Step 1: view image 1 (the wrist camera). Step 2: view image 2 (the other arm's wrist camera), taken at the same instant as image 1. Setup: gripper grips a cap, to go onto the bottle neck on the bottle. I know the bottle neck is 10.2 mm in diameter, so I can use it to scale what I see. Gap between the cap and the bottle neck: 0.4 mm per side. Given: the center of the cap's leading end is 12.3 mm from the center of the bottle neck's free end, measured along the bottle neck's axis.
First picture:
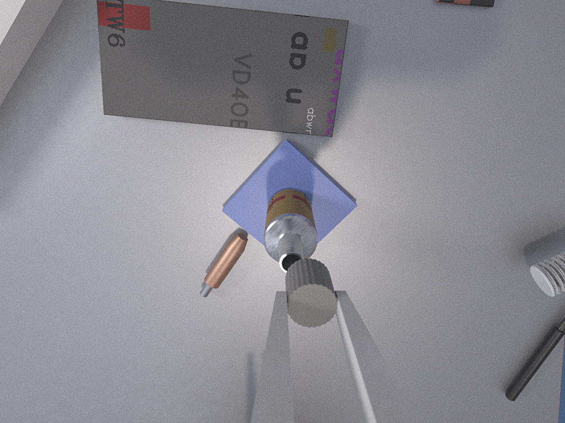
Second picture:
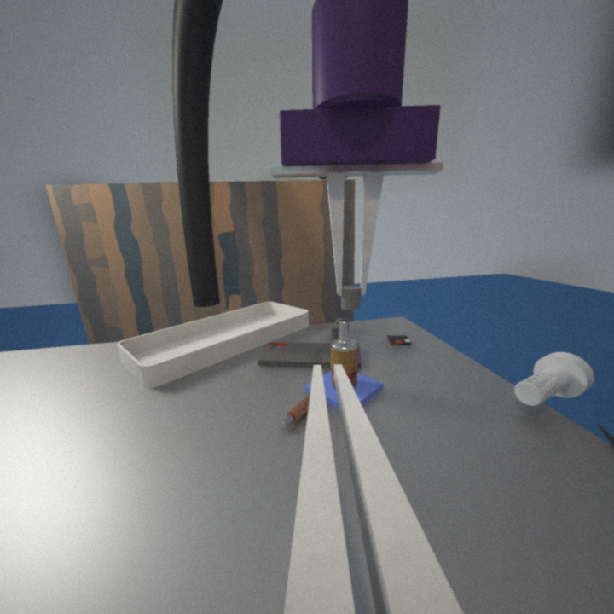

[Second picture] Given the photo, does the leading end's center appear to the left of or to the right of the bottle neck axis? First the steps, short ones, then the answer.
Leading end at (350, 307), bottle neck at (344, 320)
Gap along the axis ≈ 12.3 mm
Pushed straight on, it lands at (350, 320)
Its miss has a component of 6.4 px to the right
Scale that way ≈ 1.09 px/mm
Offset = 6.4 / 1.09 = 5.9 mm
=> Right
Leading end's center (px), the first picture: (307, 278)
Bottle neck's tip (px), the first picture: (291, 263)
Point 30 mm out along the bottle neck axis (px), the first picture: (293, 305)
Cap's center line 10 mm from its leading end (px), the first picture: (309, 292)
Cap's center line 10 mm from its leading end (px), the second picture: (350, 296)
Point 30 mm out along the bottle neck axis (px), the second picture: (343, 288)
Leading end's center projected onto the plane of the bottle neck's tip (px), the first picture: (305, 263)
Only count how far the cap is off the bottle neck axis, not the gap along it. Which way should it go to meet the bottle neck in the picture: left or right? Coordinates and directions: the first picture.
Left
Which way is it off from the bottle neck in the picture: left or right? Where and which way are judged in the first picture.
Right
